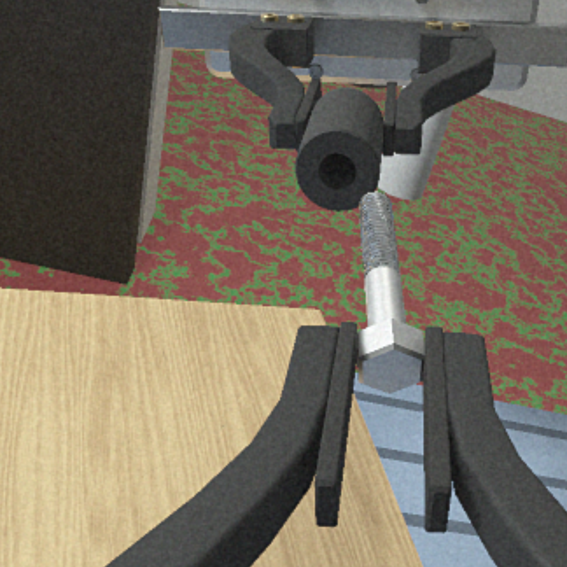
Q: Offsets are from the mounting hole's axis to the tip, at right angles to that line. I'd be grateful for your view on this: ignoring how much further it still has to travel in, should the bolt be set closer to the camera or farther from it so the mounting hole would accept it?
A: closer

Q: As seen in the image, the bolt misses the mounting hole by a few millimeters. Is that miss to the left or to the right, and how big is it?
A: To the right, 7.8 mm

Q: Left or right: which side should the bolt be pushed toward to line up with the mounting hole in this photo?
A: left

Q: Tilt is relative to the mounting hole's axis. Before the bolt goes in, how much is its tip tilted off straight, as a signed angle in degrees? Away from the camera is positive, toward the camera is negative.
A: -10°

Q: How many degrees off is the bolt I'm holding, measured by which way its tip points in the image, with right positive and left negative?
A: -7°

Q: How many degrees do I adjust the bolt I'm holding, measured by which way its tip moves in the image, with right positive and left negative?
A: 7°

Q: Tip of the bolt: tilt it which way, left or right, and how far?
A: 7° to the right
